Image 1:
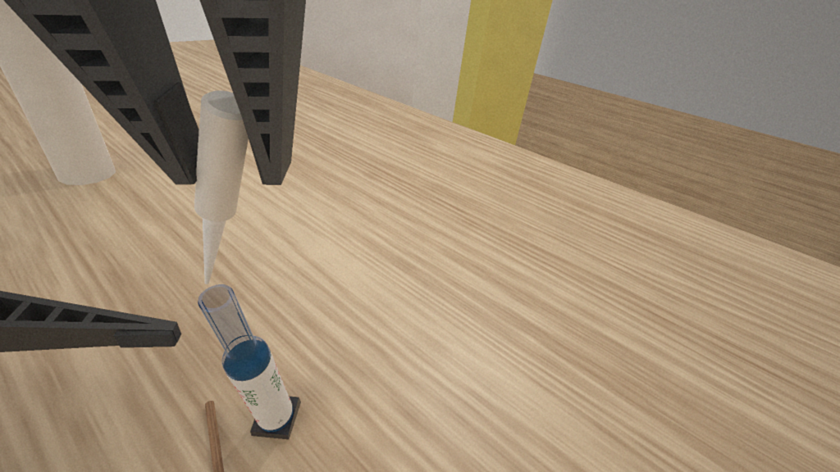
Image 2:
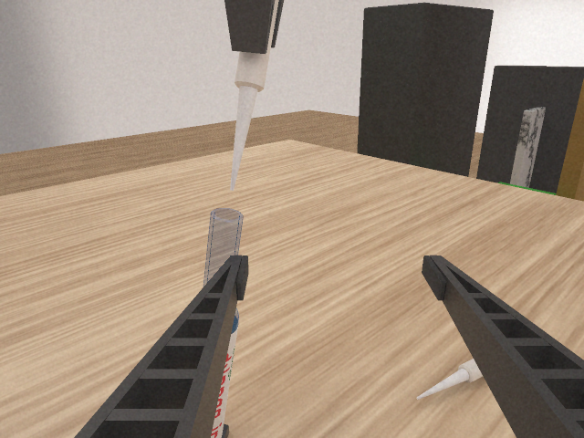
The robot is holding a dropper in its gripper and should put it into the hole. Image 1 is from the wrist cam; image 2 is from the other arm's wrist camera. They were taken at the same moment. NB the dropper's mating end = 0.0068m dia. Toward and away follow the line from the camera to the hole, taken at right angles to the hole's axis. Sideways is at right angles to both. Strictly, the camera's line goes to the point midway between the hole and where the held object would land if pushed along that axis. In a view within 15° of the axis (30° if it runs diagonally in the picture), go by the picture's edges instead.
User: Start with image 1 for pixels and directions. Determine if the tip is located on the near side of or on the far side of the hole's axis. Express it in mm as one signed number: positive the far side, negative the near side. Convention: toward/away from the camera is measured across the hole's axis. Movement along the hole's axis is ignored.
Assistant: -0.5
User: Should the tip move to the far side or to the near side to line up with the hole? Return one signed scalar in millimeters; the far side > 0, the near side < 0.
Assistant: 0.5
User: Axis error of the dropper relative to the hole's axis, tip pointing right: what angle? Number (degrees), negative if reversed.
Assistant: -16
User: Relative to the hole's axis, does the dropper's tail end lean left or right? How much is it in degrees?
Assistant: 16 degrees right
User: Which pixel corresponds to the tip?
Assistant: (206, 282)
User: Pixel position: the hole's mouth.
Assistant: (215, 297)
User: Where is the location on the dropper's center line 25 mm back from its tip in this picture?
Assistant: (212, 237)
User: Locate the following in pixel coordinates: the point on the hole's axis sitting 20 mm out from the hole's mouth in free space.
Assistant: (198, 262)
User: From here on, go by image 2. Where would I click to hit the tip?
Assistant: (231, 190)
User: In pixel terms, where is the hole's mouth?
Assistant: (227, 214)
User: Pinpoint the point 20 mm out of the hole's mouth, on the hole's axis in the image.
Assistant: (233, 163)
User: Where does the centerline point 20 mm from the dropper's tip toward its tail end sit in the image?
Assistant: (240, 136)
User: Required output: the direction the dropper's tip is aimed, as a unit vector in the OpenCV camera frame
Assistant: [-0.17, 0.98, 0.07]
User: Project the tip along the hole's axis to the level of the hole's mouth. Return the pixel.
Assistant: (228, 214)
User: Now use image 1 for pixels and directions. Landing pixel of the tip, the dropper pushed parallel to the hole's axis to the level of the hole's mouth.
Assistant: (215, 298)
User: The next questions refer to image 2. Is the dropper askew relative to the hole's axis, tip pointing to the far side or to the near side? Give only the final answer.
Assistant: near side
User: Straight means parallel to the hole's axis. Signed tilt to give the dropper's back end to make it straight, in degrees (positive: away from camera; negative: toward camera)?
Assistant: -20°
